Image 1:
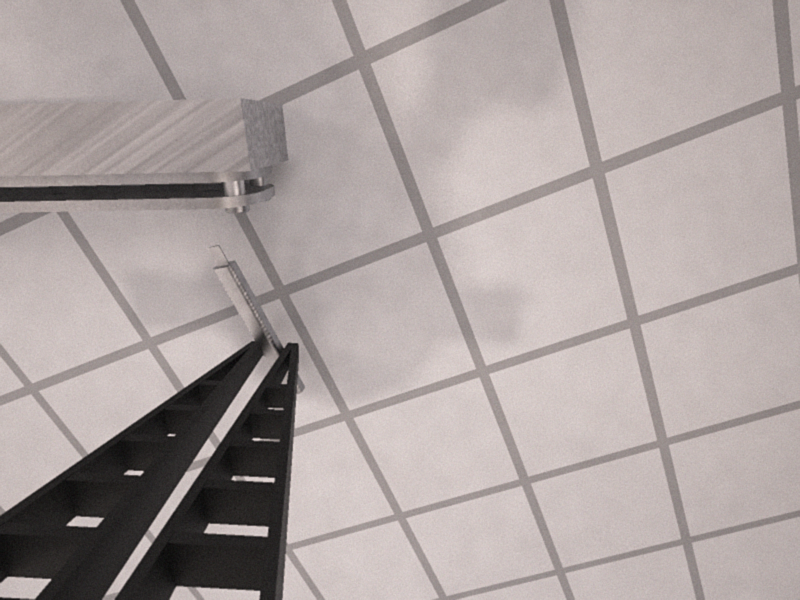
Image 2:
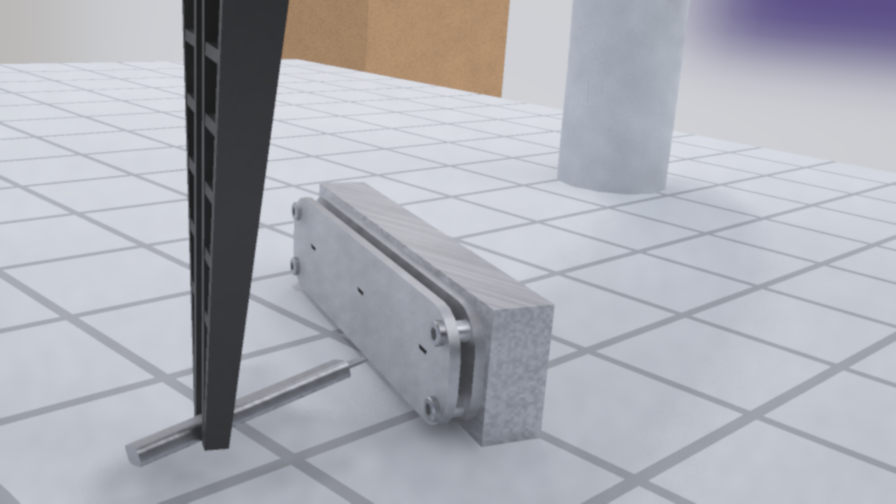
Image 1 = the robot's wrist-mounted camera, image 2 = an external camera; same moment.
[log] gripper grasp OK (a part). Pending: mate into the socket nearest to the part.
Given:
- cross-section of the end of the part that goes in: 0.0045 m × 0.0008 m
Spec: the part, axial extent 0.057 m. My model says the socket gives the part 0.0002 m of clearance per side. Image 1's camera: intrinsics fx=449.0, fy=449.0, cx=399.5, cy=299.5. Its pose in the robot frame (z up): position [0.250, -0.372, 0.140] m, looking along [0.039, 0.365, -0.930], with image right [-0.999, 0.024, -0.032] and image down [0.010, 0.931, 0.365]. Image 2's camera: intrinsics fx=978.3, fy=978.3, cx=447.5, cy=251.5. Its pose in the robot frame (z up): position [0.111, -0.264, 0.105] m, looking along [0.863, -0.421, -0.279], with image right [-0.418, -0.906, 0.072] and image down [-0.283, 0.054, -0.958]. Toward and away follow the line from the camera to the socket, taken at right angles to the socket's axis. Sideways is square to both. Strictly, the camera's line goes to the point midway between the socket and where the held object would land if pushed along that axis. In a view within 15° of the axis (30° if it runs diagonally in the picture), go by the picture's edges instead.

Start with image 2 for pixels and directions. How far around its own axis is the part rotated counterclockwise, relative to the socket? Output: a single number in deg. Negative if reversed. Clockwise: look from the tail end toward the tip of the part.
16
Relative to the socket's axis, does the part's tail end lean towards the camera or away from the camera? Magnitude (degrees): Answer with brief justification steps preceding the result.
If it were straight, the part would be seen about 71° from end-on
It's seen about 60° from end-on
Its tail end leans 71 - 60 = 11° towards the camera, so its tip points away from the camera
So: Towards, 11°
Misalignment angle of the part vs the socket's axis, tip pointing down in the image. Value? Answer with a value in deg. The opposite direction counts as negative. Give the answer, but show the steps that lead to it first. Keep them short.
Tip at [363, 359]
50 mm back along its center line: [164, 443]
If it were straight, that would be at [140, 382]
The difference has a component of 61.1 px down in the image
At about 4.89 px/mm, that's 61.1 / 4.89 = 12.5 mm
Its tail end leans asin(12.5 / 50) = 14° that way, so its tip points up in the image
So: -14
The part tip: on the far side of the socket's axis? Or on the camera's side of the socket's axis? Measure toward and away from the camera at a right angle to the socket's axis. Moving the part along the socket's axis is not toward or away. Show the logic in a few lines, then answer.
Image 2: tip at [363, 359], socket at [422, 349]
Image 1: tip at [213, 246], socket at [214, 200]
Let g be the gap along the axis, d the offset away from image 2's camera, and s the offset downward in image 2
s ≈ 0.8 mm
In image 2 it looks 14.0 mm out along the axis: 0.92 g + 0.39 d = 14.0
In image 1 it looks -2.2 mm across the axis (right is positive): -0.66 d + 0.75 s = -2.2
Solving: g = 13.4 mm, d = 4.2 mm
So: Far side
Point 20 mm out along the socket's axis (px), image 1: [226, 270]
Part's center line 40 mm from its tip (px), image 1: [274, 353]
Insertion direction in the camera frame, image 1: [-0.02, -0.93, -0.36]
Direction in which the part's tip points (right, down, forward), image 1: [-0.31, -0.83, -0.47]
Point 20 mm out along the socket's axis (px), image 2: [341, 357]
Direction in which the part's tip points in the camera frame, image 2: [0.75, -0.27, 0.60]
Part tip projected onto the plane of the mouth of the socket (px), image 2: [416, 353]
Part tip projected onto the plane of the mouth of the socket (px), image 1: [205, 199]
